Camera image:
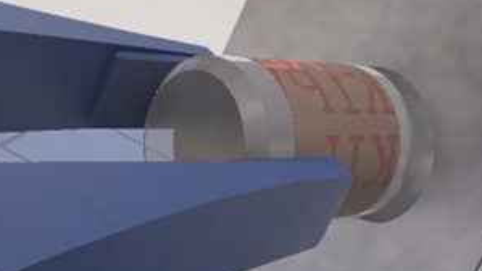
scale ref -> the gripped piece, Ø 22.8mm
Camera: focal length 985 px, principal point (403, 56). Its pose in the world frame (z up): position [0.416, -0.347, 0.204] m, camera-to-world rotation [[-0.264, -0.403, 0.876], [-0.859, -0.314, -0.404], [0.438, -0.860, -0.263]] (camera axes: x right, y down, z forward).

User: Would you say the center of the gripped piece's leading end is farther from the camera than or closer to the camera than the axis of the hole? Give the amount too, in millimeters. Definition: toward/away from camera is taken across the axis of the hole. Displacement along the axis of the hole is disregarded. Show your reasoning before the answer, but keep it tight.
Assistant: Leading end at (360, 139), hole at (369, 144)
Gap along the axis ≈ 3.1 mm
Pushed straight in, it lands at (372, 139)
Its miss has a component of 3.1 px closer to the camera
Scale that way ≈ 5.03 px/mm
Offset = 3.1 / 5.03 = 0.6 mm
Final answer: closer, 0.6 mm

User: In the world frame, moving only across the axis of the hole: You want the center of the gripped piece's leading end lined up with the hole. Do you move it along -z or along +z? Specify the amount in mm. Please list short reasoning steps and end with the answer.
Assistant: Move down in the image ≈ 0.8 mm, along [-0.48, -0.30, -0.82]
Move farther from the camera ≈ 0.6 mm, along [0.70, 0.43, -0.57]
z: 0.8 × -0.82 + 0.6 × -0.57 = -1.0 mm
Final answer: -z, 1.0 mm

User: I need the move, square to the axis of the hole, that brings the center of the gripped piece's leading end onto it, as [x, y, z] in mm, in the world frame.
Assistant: [0.0, 0.0, -1.0]
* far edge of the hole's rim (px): (310, 146)
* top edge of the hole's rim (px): (367, 66)
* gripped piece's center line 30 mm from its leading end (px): (215, 143)
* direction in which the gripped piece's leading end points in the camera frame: [0.59, 0.05, 0.81]
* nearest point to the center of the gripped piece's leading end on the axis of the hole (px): (357, 144)
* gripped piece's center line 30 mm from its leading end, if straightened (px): (215, 143)
